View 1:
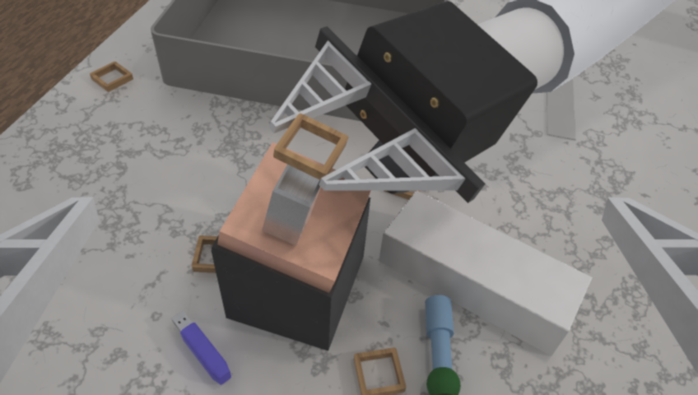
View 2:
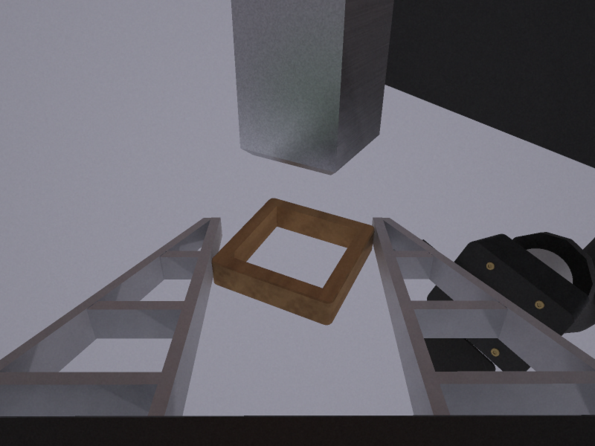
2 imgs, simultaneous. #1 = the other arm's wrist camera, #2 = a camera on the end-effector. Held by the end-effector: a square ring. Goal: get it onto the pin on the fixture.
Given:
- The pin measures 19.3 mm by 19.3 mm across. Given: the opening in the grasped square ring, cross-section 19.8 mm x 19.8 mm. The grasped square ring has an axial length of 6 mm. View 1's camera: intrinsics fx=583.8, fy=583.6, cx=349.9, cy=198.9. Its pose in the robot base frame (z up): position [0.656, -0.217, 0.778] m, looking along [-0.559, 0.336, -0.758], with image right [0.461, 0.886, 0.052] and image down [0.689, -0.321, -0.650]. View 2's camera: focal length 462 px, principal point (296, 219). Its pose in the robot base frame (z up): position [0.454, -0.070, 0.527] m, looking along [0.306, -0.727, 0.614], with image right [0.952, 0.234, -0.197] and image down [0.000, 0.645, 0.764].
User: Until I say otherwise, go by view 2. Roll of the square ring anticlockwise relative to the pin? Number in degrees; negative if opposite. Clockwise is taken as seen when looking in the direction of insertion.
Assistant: -5
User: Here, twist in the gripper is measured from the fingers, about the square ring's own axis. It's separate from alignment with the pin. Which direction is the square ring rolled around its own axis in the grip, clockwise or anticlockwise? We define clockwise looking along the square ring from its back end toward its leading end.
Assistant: Anticlockwise
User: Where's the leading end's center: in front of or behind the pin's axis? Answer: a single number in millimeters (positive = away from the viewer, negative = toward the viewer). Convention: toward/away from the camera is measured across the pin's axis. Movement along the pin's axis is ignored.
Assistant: -4
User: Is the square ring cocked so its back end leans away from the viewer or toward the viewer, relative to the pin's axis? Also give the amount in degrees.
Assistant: 4° away
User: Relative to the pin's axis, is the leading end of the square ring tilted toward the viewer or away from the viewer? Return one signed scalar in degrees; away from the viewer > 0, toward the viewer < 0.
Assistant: -4
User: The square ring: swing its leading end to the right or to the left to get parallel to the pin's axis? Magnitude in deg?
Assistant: 1° left
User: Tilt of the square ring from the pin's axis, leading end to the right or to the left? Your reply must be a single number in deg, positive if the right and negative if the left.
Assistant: 1
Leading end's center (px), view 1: (310, 150)
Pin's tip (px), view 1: (299, 183)
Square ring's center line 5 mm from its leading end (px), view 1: (312, 143)
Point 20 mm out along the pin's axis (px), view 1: (308, 156)
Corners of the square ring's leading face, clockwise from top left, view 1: (297, 120), (346, 144), (323, 182), (272, 157)
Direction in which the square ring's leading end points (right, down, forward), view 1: [-0.21, 0.56, 0.81]
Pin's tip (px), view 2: (312, 149)
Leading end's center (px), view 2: (297, 242)
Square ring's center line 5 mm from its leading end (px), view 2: (296, 260)
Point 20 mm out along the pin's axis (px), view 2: (309, 235)
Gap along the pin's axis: 19 mm
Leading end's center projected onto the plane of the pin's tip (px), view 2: (297, 157)
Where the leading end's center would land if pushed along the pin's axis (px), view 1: (302, 175)
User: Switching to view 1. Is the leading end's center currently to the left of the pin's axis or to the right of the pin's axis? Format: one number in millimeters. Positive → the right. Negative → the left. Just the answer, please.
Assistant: 0
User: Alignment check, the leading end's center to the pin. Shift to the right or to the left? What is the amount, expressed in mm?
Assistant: 0 mm
